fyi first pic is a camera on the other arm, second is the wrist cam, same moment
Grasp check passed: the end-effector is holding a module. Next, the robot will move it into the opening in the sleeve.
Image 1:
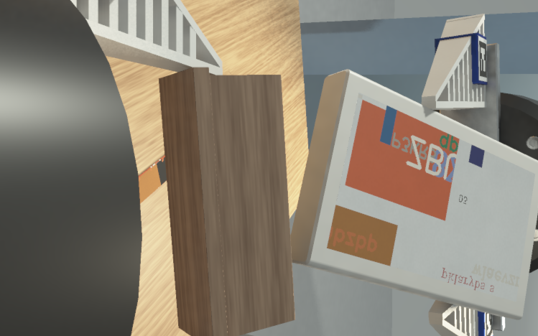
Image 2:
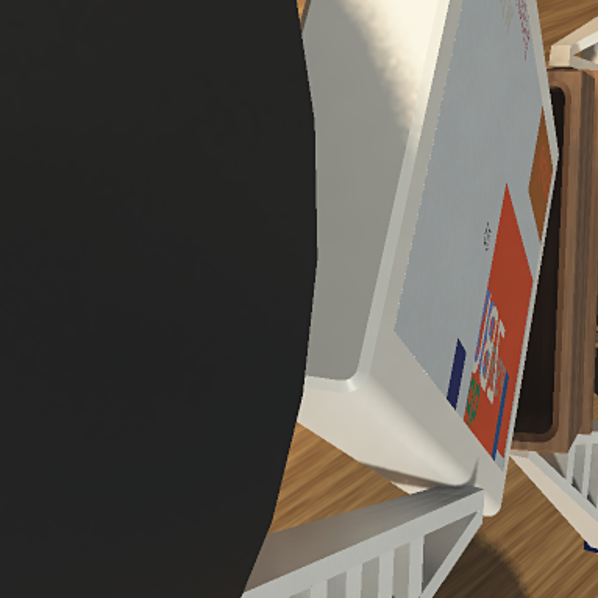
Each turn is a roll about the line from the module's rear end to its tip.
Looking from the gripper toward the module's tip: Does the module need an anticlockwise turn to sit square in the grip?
Yes

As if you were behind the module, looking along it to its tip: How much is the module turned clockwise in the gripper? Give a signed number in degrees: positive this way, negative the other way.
+5

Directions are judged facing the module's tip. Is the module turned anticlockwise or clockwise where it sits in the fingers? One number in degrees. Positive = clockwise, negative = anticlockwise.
-5

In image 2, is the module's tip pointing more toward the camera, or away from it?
Away

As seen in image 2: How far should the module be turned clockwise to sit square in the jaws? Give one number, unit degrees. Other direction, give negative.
-5
